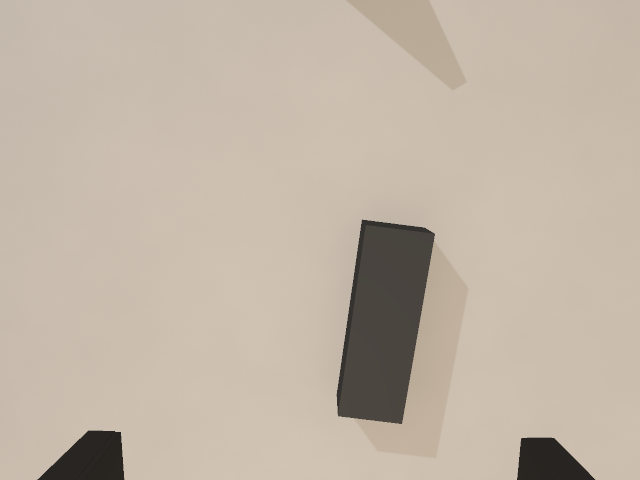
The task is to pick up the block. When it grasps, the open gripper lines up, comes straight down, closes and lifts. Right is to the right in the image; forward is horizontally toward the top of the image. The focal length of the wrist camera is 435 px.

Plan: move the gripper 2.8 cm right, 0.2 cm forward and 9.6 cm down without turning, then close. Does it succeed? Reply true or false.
true

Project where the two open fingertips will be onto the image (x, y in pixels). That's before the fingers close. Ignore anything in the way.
[271, 322] and [487, 325]

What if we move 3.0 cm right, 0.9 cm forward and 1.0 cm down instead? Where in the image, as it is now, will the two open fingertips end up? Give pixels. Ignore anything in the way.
[244, 407] and [612, 413]
